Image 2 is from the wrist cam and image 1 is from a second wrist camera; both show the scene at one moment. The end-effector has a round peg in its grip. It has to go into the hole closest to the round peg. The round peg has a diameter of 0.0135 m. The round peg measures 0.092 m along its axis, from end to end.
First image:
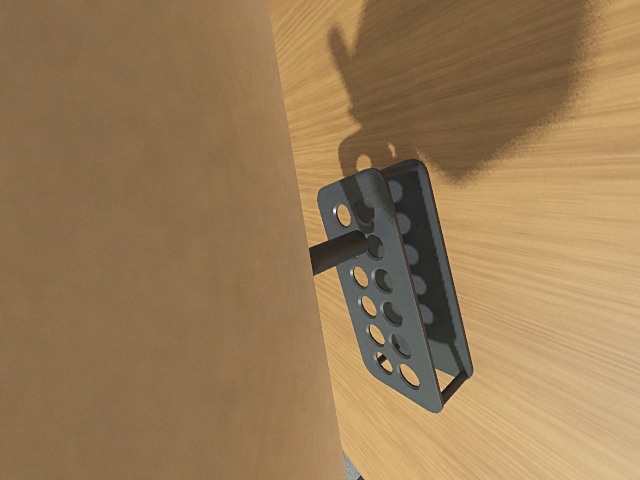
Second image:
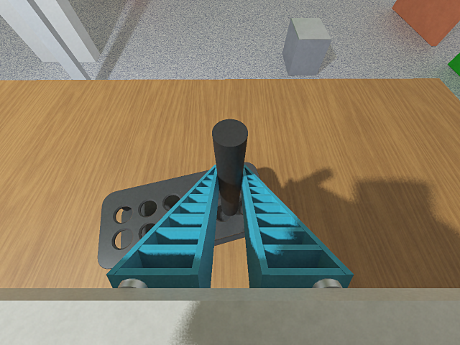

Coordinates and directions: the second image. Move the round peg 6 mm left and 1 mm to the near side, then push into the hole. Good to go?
Yes. It's already straight, so go ahead.
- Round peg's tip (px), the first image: (359, 241)
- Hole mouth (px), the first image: (373, 247)
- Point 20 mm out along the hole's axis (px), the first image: (346, 258)
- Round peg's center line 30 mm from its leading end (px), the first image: (314, 260)
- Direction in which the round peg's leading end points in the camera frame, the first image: [0.81, -0.30, 0.50]
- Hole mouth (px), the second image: (223, 212)
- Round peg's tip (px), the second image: (230, 207)
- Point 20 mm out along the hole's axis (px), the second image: (222, 204)
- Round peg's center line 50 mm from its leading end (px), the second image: (230, 181)
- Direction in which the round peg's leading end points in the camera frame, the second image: [0.00, 0.48, 0.88]
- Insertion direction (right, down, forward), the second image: [0.00, 0.48, 0.88]
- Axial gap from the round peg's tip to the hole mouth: 9 mm
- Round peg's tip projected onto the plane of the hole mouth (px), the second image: (230, 211)
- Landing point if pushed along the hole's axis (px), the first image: (370, 236)
